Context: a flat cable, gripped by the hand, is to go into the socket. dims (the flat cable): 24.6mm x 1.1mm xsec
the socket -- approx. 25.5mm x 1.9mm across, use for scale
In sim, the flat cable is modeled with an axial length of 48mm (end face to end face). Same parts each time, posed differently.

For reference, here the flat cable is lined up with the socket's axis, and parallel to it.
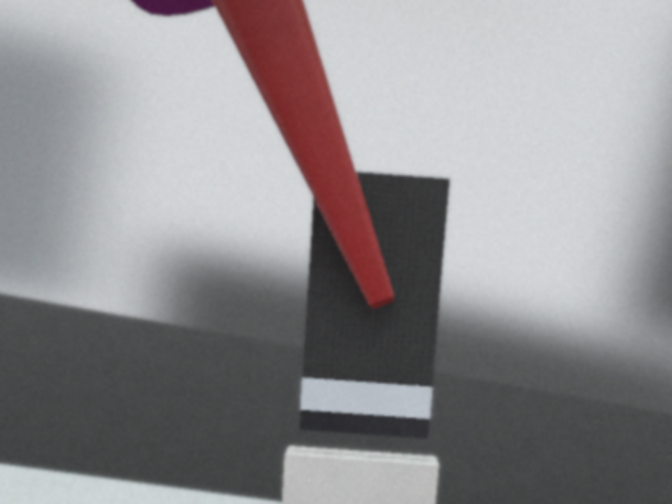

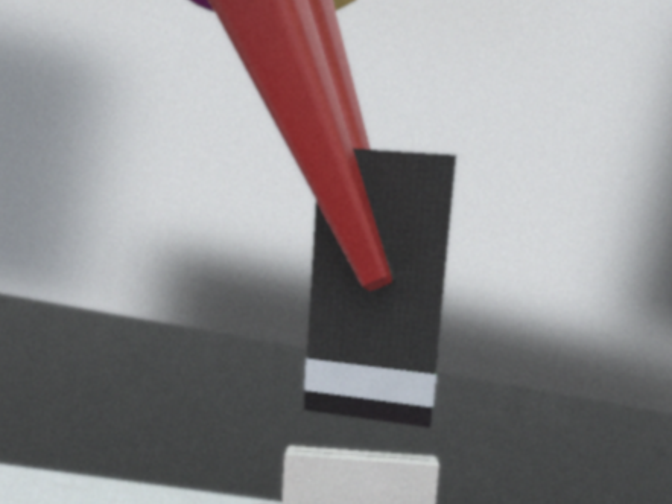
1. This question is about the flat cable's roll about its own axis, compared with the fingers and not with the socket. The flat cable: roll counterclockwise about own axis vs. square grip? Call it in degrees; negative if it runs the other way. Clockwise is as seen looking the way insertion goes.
0
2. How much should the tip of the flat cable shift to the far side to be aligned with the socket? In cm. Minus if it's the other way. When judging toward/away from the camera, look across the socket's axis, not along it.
+0.2
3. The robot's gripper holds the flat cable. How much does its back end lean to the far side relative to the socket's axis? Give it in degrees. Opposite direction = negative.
-4
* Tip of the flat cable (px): (366, 418)
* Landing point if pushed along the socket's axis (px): (363, 457)
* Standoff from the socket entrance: 0.8 cm

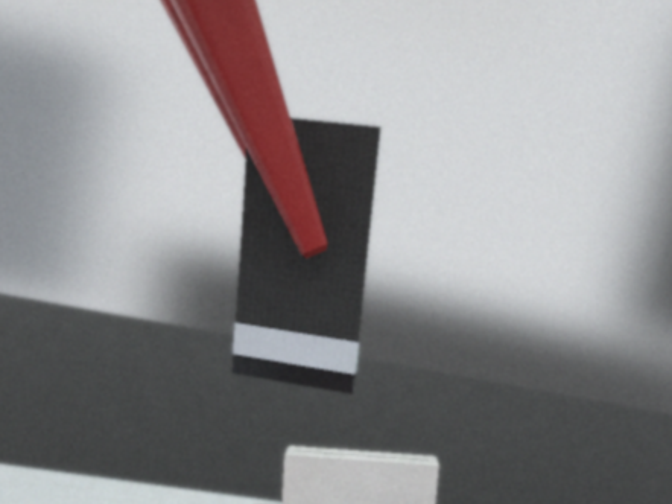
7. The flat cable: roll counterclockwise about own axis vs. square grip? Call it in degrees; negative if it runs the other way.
-25
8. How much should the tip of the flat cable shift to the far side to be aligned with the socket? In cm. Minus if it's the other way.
-0.4
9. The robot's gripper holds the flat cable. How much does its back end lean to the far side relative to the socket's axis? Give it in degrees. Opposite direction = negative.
-6
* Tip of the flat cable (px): (292, 383)
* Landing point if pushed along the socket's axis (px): (288, 445)
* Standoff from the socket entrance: 1.2 cm

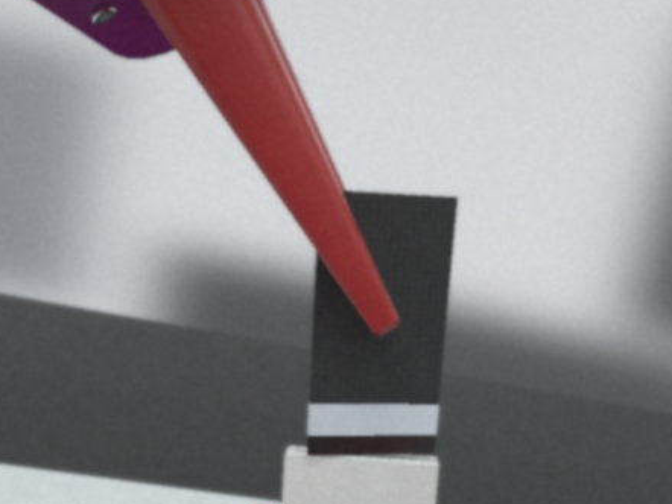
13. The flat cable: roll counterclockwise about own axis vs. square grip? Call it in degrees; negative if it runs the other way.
+14
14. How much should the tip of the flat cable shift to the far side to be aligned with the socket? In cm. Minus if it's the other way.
+0.1
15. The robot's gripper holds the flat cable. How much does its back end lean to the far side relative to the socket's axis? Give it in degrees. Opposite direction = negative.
-7
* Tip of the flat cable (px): (371, 453)
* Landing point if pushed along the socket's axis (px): (371, 456)
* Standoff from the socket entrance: 0.1 cm
